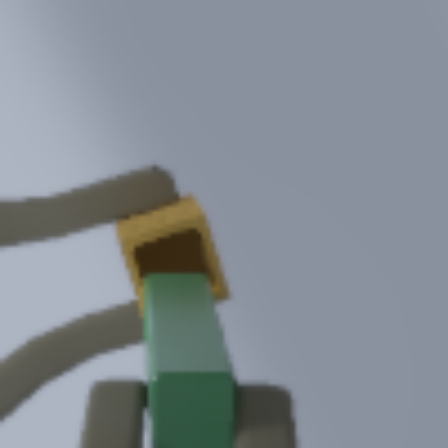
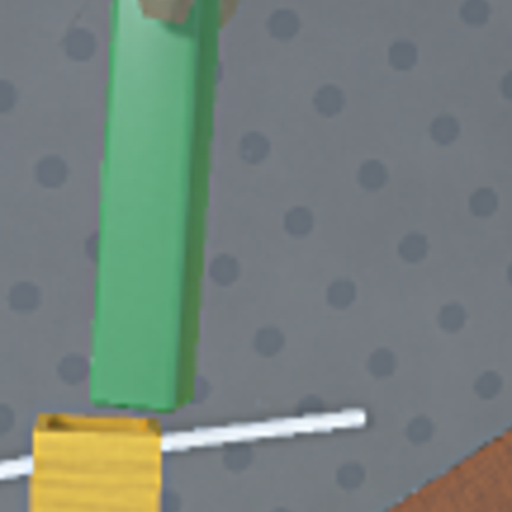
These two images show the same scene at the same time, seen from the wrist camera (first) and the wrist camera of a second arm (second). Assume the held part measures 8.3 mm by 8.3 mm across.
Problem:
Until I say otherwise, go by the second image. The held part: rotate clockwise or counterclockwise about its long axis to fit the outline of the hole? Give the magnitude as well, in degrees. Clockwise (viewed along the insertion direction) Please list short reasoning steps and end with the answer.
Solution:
Across its leading end, its midline runs from (104, 399) to (179, 407)
Matched to the hole, that would run from (102, 400) to (181, 405)
So it's rolled about 17° clockwise
Answer: counterclockwise, 17°
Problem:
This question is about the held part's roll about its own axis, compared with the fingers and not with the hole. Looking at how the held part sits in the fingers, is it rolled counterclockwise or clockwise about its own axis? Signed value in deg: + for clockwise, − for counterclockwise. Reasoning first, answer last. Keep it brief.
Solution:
Across its leading end, its midline runs from (104, 399) to (179, 407)
Square in the fingers, that would run from (104, 398) to (179, 407)
So it's rolled about 2° counterclockwise
Answer: -2
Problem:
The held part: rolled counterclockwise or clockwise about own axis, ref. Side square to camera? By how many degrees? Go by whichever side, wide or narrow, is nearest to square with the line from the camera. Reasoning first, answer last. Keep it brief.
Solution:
Across its leading end, its midline runs from (104, 399) to (179, 407)
Square to the camera, that would run from (102, 400) to (181, 406)
So it's rolled about 16° clockwise
Answer: clockwise, 16°
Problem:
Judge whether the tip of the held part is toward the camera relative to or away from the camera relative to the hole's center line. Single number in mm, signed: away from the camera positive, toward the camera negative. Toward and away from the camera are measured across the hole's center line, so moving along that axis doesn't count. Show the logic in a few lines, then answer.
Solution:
Leading end at (141, 403), hole at (98, 424)
Gap along the axis ≈ 2.4 mm
Pushed straight in, it lands at (140, 427)
Its miss has a component of 1.8 px toward the camera
Scale that way ≈ 1.5 px/mm
Offset = 1.8 / 1.5 = 1.2 mm
Answer: -1.2
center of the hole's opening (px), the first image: (175, 270)
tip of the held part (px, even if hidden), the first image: (176, 305)
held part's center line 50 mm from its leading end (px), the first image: (193, 414)
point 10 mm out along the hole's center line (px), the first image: (180, 282)
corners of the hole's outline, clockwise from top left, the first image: (129, 247), (198, 225), (220, 293), (151, 314)
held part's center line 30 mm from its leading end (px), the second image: (162, 87)
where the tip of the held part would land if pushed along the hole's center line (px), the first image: (175, 302)
